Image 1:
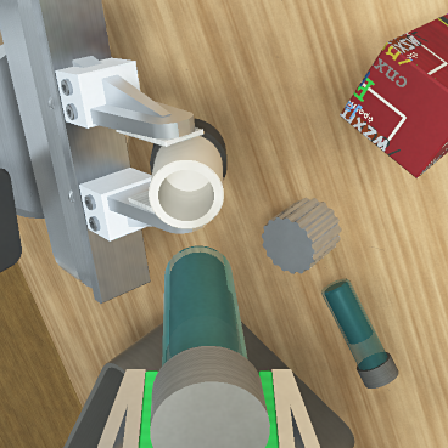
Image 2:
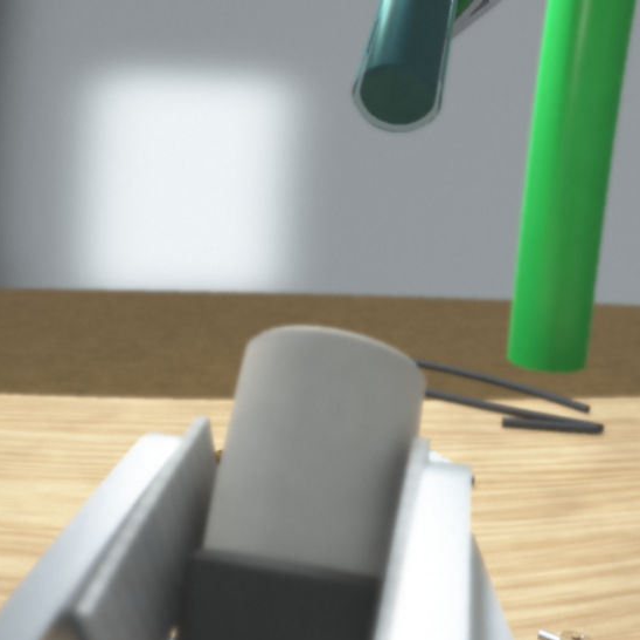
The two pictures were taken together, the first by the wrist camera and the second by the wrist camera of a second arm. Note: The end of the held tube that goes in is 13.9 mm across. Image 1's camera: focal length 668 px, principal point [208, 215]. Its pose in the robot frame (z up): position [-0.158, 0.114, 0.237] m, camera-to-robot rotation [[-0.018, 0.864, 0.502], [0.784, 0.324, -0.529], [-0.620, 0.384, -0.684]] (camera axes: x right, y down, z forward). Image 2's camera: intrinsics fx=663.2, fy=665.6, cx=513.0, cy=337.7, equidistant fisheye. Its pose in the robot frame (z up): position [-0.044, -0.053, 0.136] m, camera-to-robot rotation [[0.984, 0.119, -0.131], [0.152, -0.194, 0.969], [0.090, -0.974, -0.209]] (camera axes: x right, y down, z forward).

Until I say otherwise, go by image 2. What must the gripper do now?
Swing the held tube's rear end 4 deg nearer to the camera, pivoting on its tip. Shift the held tube 4.3 mm nearer to the camera. Then guide it straight in.
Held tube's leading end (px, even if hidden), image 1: [198, 274]
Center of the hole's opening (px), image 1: [186, 195]
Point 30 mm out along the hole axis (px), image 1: [182, 247]
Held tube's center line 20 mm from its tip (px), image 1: [202, 324]
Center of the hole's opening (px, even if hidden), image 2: [335, 368]
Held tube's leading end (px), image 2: [395, 103]
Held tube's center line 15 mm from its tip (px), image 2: [408, 46]
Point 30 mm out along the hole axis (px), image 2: [382, 161]
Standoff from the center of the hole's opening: 45.5 mm
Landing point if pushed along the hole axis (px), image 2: [331, 381]
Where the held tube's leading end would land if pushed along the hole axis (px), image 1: [200, 189]

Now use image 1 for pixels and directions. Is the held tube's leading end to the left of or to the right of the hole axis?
Right

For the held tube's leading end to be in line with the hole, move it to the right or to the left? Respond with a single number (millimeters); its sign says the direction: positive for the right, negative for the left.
-3.8
